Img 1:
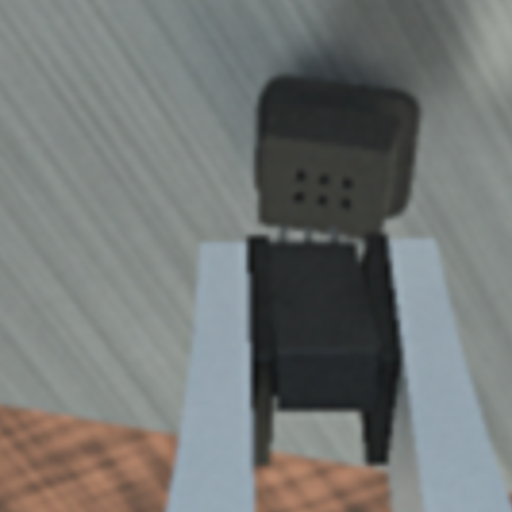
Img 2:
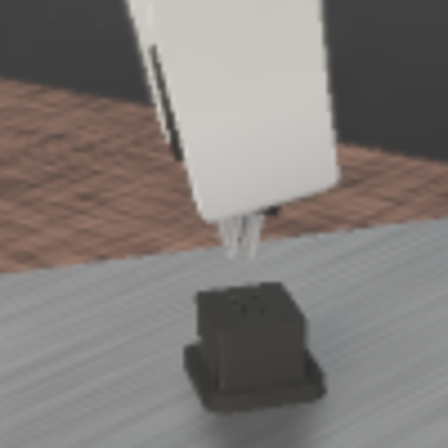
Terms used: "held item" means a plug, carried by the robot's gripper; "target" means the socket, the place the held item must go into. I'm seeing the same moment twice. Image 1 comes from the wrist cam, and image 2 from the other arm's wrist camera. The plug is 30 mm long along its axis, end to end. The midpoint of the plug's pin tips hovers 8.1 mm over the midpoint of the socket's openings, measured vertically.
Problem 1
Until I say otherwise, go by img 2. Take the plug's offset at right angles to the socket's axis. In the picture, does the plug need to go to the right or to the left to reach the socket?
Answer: It needs to go to the right.
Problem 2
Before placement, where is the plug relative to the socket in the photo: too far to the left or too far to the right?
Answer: It's too far to the left.
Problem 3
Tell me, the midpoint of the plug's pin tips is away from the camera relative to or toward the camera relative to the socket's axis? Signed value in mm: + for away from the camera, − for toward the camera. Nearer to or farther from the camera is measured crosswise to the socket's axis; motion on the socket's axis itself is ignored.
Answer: -0.1
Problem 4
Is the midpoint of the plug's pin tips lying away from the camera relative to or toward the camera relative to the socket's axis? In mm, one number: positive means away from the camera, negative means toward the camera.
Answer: -0.1
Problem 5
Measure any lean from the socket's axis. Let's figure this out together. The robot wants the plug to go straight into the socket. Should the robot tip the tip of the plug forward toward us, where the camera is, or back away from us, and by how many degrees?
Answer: Forward toward us, 10 degrees.
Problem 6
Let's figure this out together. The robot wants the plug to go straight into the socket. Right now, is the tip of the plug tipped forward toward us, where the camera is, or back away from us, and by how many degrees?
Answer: Back away from us, 10 degrees.
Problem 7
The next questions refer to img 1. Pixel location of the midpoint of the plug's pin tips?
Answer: (306, 241)
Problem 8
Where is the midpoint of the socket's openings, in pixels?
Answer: (322, 190)
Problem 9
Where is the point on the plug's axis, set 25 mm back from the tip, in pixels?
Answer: (323, 355)
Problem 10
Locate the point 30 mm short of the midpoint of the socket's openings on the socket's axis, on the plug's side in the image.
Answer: (265, 363)
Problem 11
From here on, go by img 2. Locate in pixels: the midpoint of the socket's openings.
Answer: (249, 305)
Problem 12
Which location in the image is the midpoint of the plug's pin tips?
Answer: (235, 244)
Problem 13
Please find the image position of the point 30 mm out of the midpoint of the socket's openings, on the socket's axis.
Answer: (235, 65)
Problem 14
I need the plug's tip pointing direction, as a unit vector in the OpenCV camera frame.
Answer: [-0.15, 0.83, 0.53]
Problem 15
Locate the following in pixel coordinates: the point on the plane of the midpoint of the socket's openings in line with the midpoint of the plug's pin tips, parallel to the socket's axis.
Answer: (238, 306)
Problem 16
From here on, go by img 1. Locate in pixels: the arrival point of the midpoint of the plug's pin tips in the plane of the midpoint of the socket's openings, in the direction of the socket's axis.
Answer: (320, 200)
